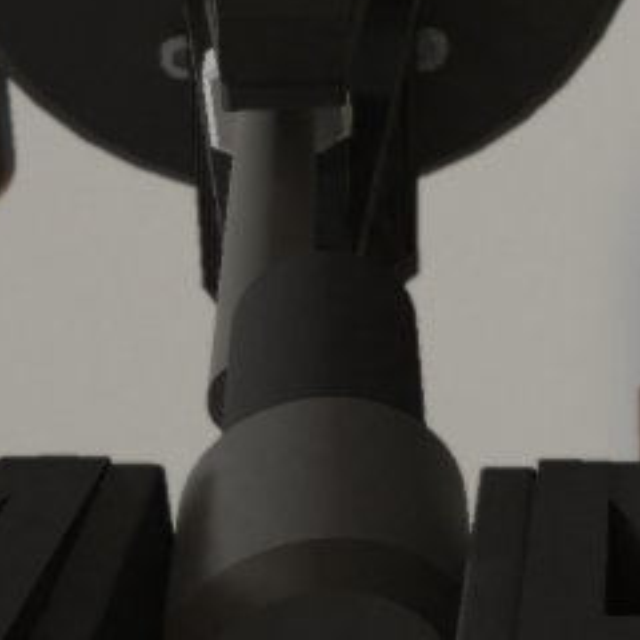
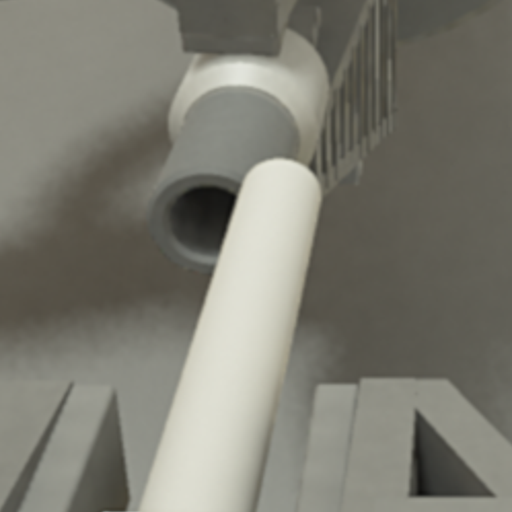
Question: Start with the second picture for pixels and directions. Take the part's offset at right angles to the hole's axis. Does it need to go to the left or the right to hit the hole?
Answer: left

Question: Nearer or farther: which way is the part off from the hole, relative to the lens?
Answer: Nearer

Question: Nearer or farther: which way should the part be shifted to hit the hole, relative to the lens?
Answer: Farther
